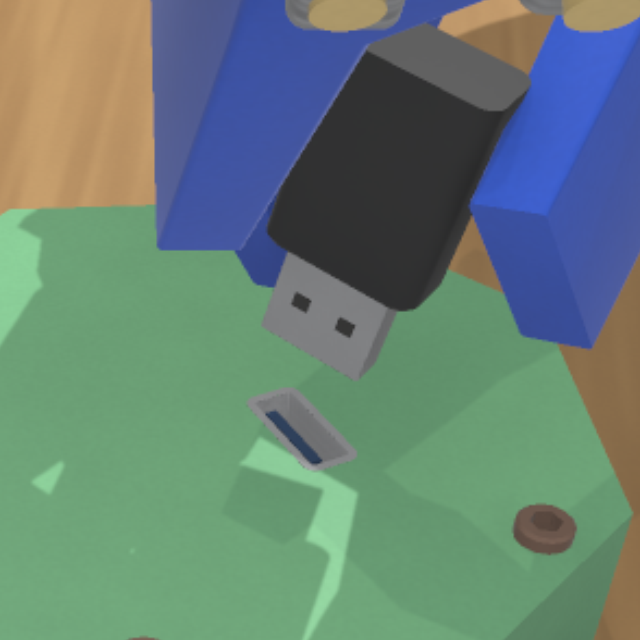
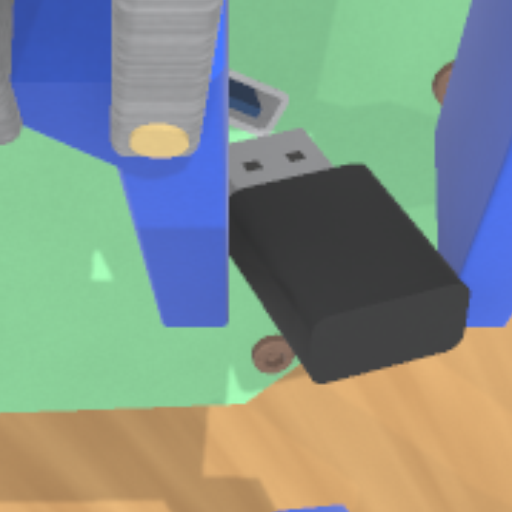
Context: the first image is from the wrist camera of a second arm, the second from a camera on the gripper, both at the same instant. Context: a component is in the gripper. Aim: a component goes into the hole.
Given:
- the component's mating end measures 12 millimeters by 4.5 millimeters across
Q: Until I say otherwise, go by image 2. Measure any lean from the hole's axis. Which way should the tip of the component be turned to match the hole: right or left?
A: Right
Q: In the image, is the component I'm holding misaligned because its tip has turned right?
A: No
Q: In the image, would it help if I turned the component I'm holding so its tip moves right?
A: Yes
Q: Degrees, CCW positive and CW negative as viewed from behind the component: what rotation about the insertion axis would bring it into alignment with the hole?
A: -29°
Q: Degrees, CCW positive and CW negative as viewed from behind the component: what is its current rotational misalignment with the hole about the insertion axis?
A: 29°
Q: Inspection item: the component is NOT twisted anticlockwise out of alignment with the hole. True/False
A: False
